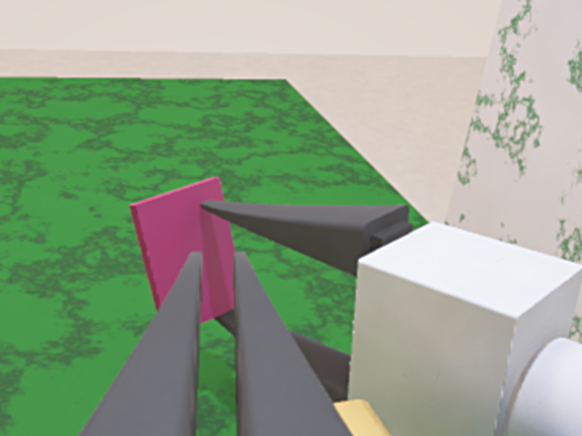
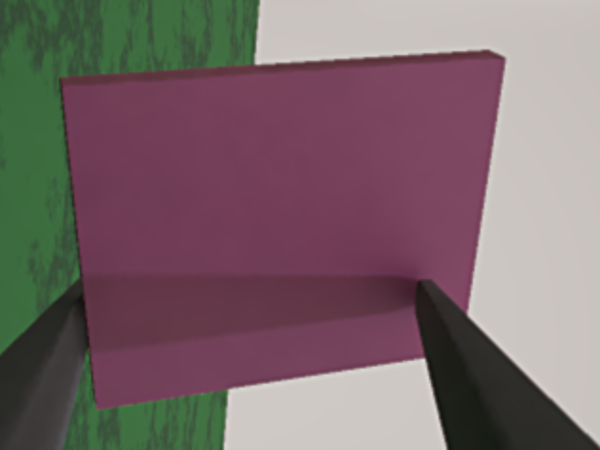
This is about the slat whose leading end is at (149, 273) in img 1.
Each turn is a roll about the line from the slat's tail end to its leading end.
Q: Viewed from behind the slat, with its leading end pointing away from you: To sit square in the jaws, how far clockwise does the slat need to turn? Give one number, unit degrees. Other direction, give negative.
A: -16

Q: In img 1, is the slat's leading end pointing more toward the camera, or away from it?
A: Toward
